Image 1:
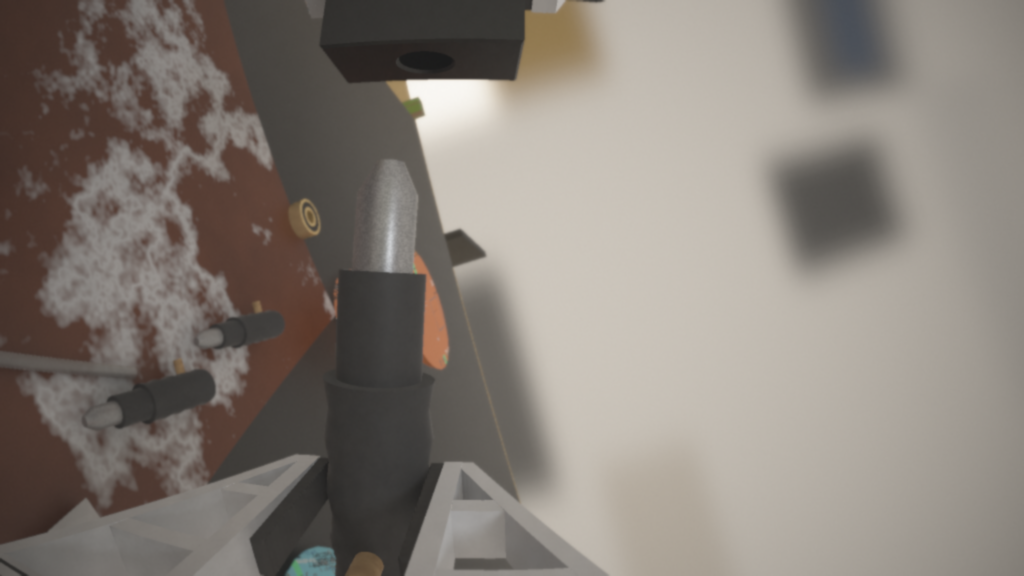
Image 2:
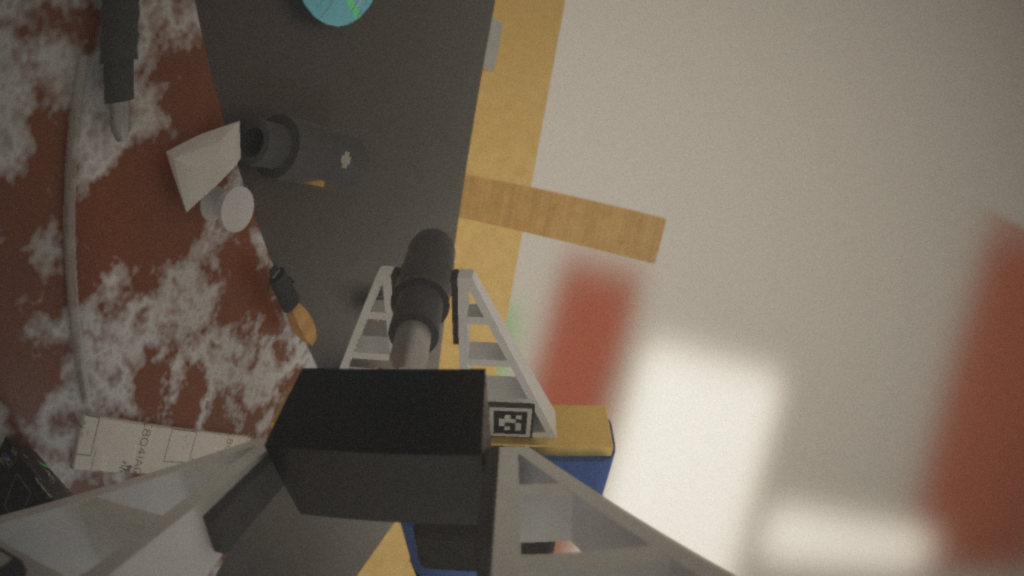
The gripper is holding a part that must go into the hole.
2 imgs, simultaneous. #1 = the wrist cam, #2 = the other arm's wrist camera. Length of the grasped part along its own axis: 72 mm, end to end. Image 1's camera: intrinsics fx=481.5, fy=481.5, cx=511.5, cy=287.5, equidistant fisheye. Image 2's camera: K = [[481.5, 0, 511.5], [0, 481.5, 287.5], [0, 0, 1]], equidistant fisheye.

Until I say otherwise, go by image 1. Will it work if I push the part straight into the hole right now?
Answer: Not yet. Tilt the part's rear end 3 degrees right, pivoting on its tip. Move the part 4.8 mm right and 7.9 mm farther from the camera. Then slide it straight in.
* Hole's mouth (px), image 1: (425, 63)
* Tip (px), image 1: (390, 162)
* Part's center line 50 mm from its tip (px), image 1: (379, 488)
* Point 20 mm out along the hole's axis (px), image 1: (420, 175)
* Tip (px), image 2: (405, 374)
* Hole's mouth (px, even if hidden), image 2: (399, 405)
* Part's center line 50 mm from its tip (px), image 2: (426, 276)
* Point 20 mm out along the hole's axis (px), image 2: (415, 341)
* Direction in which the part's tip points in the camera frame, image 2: [0.06, 0.46, -0.89]
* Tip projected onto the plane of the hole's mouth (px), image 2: (389, 437)
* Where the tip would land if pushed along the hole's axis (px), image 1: (397, 43)
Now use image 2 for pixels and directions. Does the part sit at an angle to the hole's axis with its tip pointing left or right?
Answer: Right
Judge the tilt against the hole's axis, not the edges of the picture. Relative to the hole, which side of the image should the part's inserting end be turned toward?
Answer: Left
